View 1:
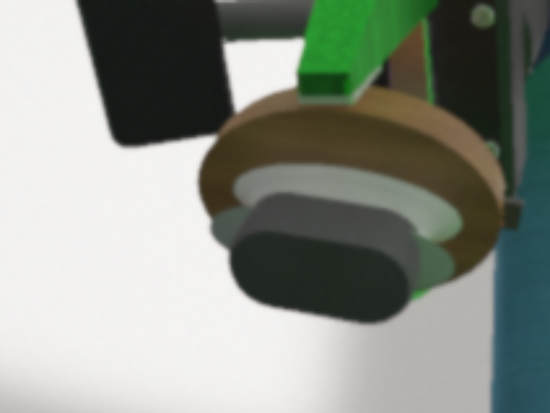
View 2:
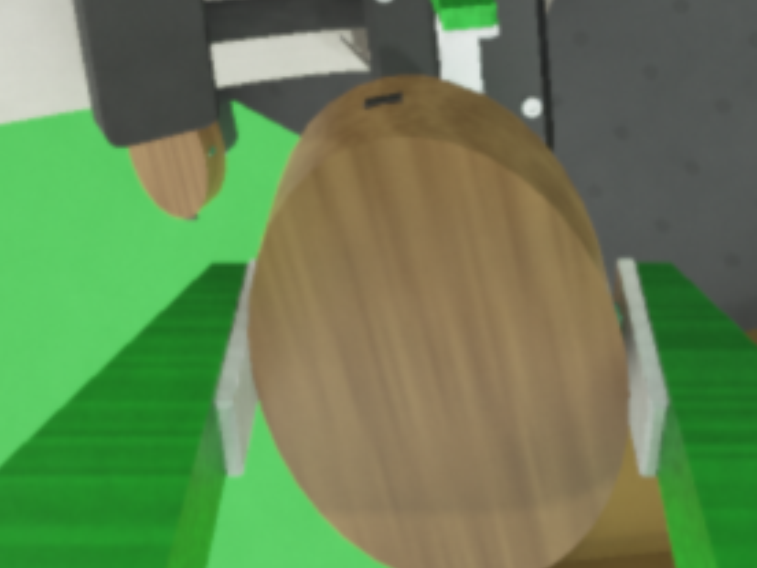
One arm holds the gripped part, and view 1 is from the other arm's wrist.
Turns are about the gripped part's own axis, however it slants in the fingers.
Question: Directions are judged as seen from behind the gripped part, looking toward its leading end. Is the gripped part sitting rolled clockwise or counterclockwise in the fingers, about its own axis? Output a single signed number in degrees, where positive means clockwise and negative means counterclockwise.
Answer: -11.6
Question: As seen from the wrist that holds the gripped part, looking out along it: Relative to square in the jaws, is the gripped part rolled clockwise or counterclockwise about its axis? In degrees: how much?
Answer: counterclockwise, 11.6 deg
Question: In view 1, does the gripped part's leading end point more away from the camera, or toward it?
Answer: toward
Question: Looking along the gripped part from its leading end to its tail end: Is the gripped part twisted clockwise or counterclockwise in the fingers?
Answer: clockwise
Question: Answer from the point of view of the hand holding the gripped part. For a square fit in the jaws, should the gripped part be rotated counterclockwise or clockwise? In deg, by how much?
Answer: clockwise, 11.6 deg
